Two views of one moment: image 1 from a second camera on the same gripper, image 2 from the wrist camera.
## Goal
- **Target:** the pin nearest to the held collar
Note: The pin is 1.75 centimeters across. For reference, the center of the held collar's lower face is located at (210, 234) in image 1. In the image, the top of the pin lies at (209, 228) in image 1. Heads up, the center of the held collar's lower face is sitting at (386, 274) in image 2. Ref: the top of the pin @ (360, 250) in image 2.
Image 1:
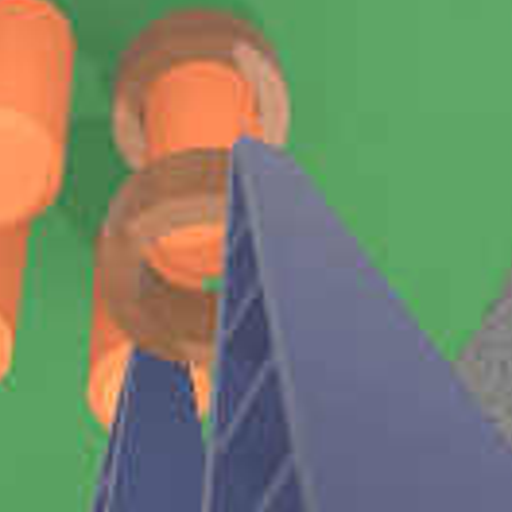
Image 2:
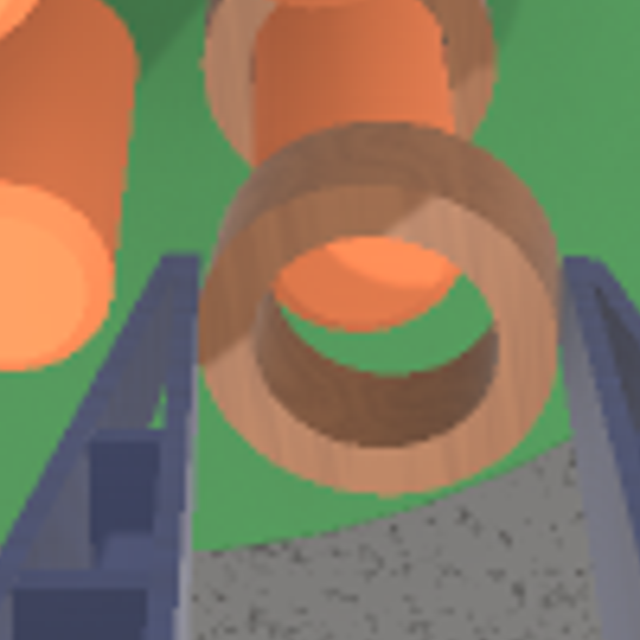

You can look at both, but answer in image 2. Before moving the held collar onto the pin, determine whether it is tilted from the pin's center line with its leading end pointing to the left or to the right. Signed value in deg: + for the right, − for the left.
+6.8
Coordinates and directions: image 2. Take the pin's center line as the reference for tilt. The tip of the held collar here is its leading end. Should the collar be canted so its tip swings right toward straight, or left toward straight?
Left
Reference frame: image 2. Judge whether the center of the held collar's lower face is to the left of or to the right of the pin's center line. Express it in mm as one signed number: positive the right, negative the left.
+1.9
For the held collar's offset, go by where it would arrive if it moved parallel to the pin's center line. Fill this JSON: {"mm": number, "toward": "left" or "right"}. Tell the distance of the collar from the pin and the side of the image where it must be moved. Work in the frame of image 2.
{"mm": 1.9, "toward": "left"}
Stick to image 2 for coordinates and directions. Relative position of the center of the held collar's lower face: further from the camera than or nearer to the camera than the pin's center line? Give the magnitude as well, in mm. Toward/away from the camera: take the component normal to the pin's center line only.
Nearer, 0.7 mm
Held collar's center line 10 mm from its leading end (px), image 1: (209, 282)
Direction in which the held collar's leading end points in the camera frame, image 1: [0.04, -0.62, 0.78]
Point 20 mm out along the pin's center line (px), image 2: (368, 385)
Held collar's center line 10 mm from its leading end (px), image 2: (376, 341)
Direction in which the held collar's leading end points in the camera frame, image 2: [0.12, -0.53, 0.84]
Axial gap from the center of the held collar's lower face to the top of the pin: 5.3 mm
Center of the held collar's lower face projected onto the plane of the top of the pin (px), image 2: (384, 241)
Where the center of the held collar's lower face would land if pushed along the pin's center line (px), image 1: (208, 214)
